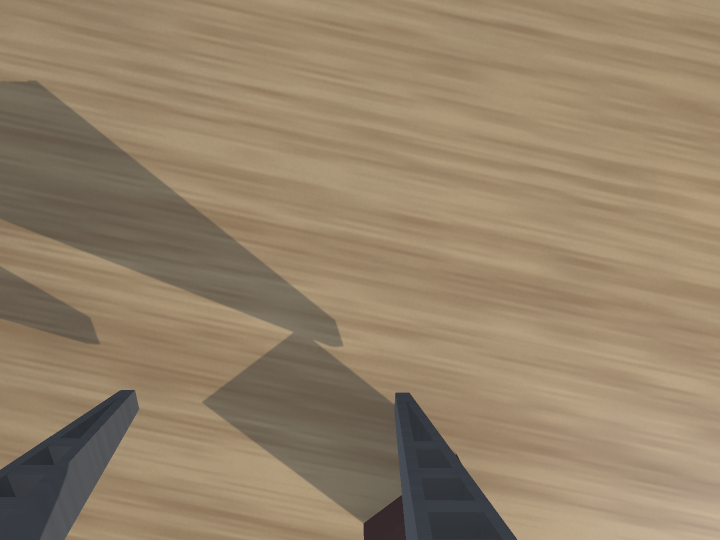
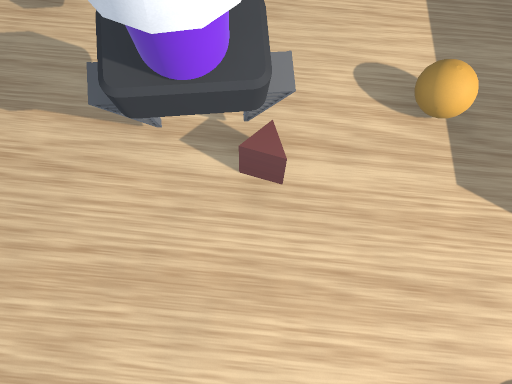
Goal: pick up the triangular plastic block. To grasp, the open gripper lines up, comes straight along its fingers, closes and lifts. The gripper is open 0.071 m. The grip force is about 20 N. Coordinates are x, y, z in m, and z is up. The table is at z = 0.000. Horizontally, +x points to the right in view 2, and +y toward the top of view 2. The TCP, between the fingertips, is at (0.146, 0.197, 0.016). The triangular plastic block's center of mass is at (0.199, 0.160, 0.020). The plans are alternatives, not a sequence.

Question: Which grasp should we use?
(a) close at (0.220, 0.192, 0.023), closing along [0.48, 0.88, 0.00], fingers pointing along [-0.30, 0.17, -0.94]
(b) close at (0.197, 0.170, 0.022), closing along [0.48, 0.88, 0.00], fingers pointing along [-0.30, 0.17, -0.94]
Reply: (b)
